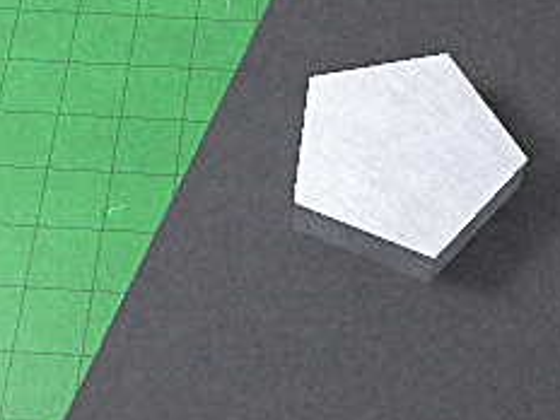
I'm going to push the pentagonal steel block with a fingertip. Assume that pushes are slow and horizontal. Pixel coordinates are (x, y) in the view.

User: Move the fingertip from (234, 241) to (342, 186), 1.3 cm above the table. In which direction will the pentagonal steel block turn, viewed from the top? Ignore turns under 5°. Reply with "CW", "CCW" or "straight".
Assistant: straight
